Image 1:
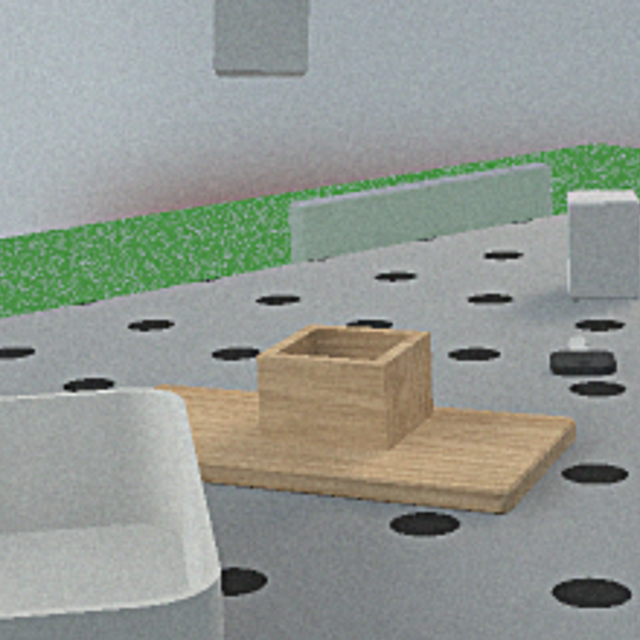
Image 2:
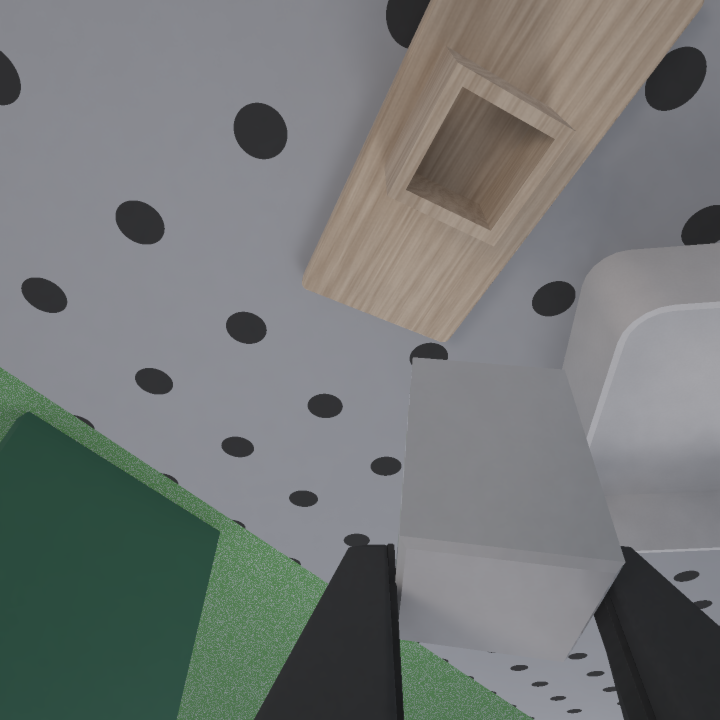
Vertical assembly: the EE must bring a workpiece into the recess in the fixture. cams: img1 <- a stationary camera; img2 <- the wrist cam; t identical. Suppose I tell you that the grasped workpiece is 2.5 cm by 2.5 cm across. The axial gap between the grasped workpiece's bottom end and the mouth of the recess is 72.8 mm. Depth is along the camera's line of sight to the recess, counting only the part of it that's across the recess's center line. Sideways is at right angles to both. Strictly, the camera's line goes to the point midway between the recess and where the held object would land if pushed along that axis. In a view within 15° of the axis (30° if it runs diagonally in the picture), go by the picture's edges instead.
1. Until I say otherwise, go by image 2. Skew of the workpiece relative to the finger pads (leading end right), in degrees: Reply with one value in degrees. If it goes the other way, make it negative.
7
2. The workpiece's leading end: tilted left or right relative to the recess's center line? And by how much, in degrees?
Right, 5°
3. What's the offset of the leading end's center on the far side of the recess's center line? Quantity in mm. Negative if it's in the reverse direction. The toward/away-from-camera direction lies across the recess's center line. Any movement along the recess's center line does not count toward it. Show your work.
Image 2: leading end at x=476, y=413, recess at x=477, y=165
Image 1: leading end at x=260, y=75, recess at x=345, y=343
Let g be the gap along the axis, d the offset away from image 2's camera, and s the offset to the right in image 2
s ≈ -17.3 mm
In image 2 it looks 38.3 mm out along the axis: 0.39 g + 0.91 d + 0.14 s = 38.3
In image 1 it looks 72.8 mm out along the axis: 0.97 g - 0.11 d - 0.22 s = 72.8
Solving: g = 72.7 mm, d = 13.6 mm
So: 13.6
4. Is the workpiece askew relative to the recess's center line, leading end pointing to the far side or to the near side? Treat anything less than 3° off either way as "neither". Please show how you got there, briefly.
Leading end at x=476, y=413
30 mm back along its center line: x=488, y=564
If it were straight, that would be at x=514, y=573
The difference has a component of 11.7 px to the near side
At about 3.63 px/mm, that's 11.7 / 3.63 = 3.2 mm
Its tail end leans asin(3.2 / 30) = 6° that way, so its leading end points to the far side
So: Far side
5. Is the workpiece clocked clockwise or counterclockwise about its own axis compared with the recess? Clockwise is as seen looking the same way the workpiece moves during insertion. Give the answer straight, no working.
Counterclockwise
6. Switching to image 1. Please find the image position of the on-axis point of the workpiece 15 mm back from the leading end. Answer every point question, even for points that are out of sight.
x=260, y=19
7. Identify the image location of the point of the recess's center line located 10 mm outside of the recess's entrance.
x=343, y=307
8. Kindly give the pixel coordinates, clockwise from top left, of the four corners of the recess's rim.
x=275, y=353, x=317, y=328, x=412, y=334, x=375, y=360
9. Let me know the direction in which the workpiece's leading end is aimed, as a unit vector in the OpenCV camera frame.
[-0.01, 1.00, 0.06]
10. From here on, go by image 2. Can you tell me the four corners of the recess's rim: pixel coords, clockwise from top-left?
x=462, y=86, x=555, y=139, x=490, y=230, x=405, y=189
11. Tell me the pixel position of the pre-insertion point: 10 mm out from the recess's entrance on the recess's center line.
x=484, y=179
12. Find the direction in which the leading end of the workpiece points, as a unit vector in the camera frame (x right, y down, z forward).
[0.13, -0.60, 0.79]
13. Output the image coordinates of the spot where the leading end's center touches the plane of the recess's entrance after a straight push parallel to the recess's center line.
x=433, y=231
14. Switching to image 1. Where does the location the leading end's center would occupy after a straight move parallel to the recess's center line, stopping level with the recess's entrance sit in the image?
x=272, y=338
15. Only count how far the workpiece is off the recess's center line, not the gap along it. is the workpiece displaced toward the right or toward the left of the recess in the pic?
toward the left
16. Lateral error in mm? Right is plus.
-19.7 mm
